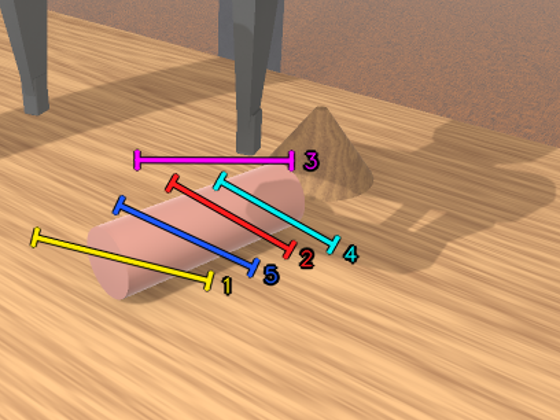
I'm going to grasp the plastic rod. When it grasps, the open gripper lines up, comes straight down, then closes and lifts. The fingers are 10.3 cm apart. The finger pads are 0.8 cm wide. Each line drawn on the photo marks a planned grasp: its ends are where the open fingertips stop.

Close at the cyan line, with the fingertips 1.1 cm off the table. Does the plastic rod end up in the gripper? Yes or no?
Yes
